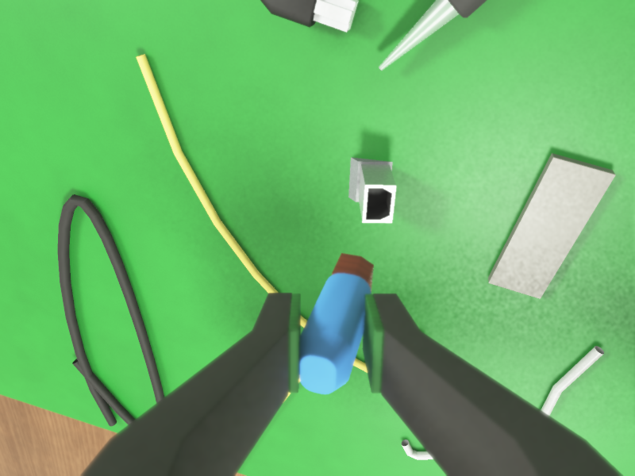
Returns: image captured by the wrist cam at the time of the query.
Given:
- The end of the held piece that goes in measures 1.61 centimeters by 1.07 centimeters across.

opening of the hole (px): [378, 204]
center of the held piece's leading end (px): [356, 276]
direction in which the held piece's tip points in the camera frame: [0.27, -0.46, 0.85]
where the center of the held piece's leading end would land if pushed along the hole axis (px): [345, 184]
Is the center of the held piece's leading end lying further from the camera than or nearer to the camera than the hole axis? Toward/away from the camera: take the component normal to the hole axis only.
nearer
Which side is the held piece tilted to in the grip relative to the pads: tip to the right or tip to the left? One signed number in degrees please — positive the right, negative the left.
16
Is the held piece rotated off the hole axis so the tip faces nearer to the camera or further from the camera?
further
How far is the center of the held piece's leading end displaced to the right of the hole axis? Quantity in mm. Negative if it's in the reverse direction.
-13.2
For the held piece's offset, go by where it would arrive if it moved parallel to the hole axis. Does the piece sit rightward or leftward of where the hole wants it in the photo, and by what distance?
Leftward, 13.2 mm
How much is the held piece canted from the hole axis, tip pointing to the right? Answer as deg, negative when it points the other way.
15
